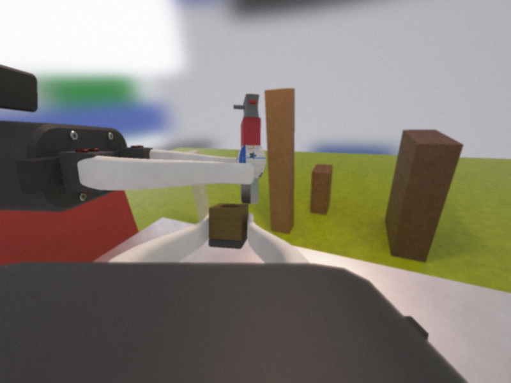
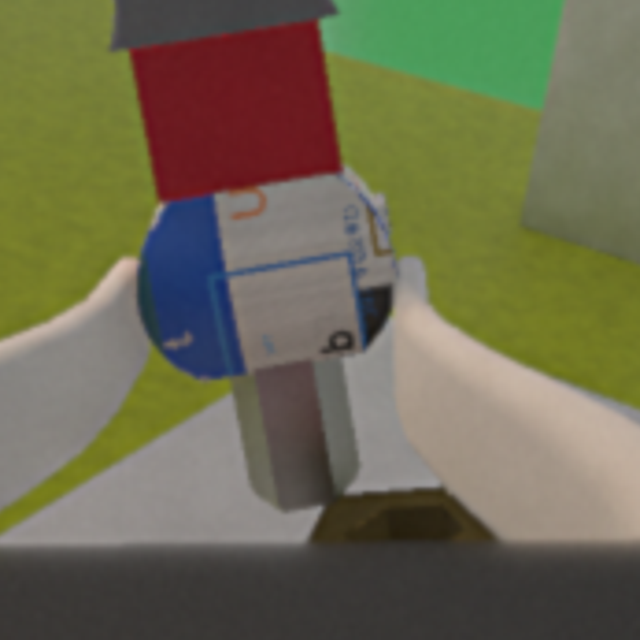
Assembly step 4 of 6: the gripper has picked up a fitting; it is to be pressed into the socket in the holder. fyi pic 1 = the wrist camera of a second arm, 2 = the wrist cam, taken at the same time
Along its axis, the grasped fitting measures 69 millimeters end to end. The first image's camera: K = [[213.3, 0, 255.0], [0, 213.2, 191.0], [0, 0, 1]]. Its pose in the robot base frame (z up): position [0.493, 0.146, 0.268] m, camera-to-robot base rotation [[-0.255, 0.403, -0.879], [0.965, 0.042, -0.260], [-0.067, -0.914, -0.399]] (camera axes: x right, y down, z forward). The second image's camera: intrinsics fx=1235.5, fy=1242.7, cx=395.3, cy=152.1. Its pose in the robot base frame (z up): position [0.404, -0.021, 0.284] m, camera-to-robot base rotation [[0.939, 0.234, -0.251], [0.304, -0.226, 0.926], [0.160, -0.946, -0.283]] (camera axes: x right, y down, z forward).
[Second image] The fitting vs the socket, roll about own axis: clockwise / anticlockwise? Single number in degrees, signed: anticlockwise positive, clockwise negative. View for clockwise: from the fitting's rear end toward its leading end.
16

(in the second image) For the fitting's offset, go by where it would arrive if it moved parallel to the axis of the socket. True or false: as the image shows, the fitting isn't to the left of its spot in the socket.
False

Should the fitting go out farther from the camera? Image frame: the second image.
No

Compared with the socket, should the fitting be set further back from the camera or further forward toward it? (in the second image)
Further forward
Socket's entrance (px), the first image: (229, 205)
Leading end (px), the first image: (249, 202)
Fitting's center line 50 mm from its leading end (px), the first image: (250, 129)
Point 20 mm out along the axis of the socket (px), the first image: (230, 174)
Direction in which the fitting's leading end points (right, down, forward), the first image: [-0.01, 1.00, 0.10]
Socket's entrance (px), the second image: (404, 530)
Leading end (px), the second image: (307, 489)
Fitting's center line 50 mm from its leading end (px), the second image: (234, 79)
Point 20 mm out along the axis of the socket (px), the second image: (373, 359)
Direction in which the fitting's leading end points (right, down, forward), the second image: [0.15, 0.97, 0.19]
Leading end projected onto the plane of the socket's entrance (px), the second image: (308, 494)
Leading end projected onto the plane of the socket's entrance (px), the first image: (249, 203)

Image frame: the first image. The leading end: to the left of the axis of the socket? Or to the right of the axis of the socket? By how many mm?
Right, 13.0 mm

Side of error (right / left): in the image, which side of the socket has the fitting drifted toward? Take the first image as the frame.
Right

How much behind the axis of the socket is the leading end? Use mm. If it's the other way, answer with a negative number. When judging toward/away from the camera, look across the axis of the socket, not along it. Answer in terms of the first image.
11.3

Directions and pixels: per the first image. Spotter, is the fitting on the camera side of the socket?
No

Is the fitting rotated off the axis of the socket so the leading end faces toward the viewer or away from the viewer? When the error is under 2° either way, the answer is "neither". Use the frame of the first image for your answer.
neither
